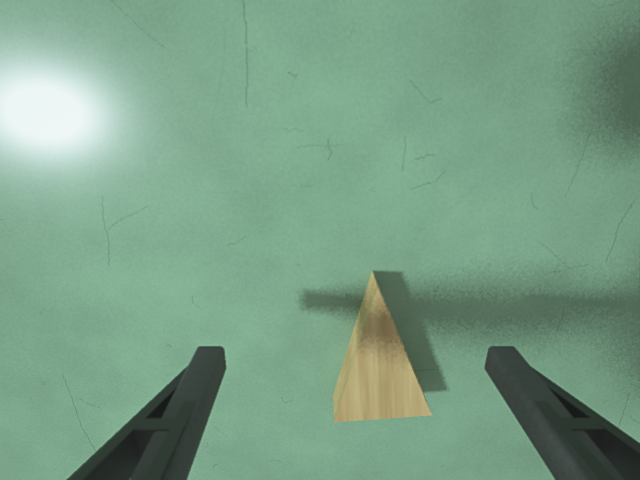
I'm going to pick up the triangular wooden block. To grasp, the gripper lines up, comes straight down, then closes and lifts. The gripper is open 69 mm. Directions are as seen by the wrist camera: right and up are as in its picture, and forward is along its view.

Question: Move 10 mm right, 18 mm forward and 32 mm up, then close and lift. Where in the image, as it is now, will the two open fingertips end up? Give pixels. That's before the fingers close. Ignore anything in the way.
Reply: (273, 237) and (491, 237)

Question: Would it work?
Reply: No.

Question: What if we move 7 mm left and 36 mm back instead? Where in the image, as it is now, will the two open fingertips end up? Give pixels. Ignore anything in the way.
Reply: (127, 430) and (546, 429)

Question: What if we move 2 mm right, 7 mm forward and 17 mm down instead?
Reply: (241, 409) and (482, 408)

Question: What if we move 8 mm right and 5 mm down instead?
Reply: (257, 375) and (516, 375)
